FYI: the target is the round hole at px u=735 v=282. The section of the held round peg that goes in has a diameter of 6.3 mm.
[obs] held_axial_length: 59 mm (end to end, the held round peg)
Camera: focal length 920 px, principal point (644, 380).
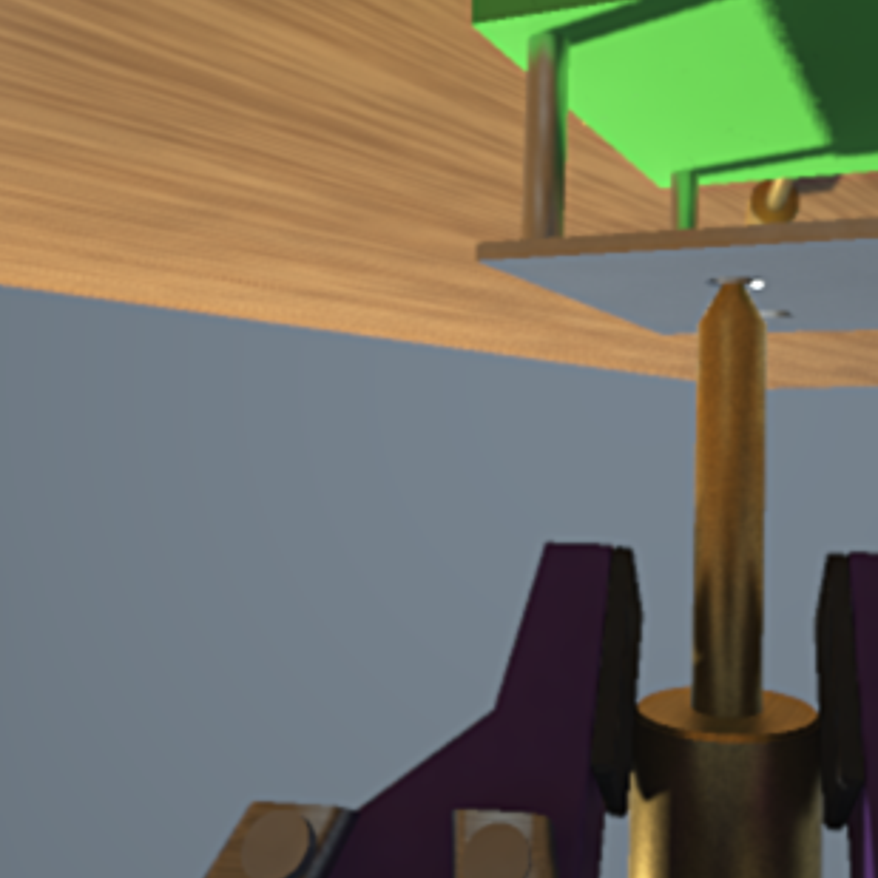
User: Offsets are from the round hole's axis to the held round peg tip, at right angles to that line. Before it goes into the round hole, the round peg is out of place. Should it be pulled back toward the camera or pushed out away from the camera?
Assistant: Pushed out
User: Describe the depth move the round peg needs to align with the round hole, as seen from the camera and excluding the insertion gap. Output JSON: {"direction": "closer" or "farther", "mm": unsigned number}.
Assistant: {"direction": "farther", "mm": 29.3}
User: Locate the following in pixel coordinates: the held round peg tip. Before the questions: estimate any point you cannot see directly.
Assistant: (732, 284)
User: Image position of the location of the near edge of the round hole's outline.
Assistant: (735, 277)
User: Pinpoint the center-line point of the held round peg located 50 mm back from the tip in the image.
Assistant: (724, 854)
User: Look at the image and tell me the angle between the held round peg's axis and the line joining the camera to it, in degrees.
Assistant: 79°
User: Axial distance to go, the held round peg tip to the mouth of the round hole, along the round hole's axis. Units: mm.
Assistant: 5.7 mm
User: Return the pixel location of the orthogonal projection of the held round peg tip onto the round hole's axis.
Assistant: (734, 328)
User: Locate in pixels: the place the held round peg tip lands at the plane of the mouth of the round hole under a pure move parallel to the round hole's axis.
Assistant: (733, 223)
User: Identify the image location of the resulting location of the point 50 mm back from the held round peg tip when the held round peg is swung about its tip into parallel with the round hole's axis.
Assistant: (724, 854)
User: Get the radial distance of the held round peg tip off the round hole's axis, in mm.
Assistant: 29.3 mm
